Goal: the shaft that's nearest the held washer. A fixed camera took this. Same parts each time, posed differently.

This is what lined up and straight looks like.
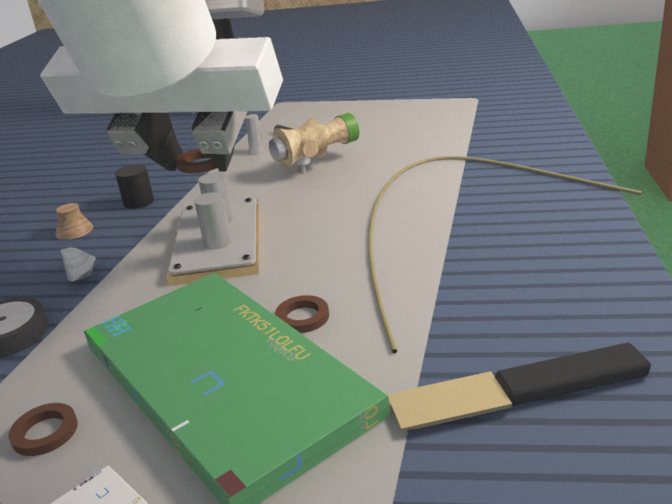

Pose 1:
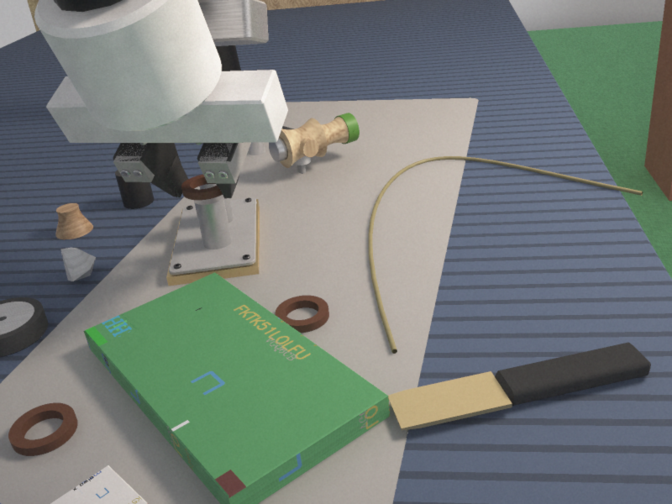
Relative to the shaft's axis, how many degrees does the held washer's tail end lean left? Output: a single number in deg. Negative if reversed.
0
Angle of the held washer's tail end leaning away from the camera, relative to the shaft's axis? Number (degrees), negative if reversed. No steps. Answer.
0
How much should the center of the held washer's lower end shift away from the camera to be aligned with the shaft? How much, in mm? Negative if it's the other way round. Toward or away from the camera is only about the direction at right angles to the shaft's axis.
+6.0
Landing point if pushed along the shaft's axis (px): [209, 202]
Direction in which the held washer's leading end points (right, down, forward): [0.10, 0.87, 0.48]

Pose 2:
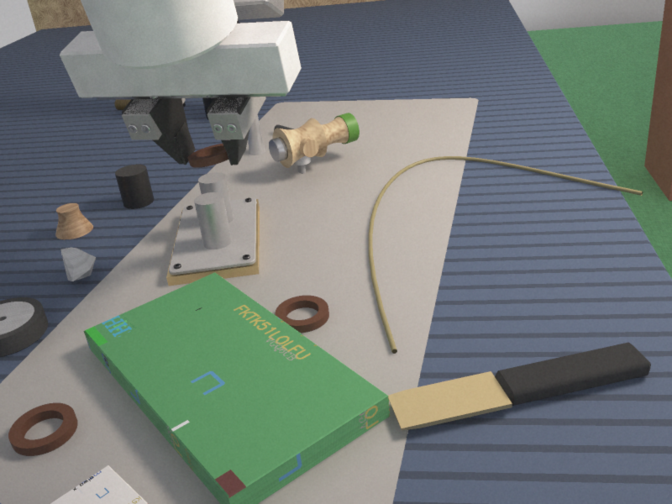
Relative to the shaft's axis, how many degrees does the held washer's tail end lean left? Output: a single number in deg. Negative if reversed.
+6
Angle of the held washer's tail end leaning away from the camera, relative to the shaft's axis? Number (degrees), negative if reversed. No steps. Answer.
+7
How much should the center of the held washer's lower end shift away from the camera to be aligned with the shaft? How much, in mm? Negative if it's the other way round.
+4.3
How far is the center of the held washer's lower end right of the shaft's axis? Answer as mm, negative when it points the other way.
+7.8
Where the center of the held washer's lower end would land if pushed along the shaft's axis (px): [221, 198]
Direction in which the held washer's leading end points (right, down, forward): [0.23, 0.89, 0.39]
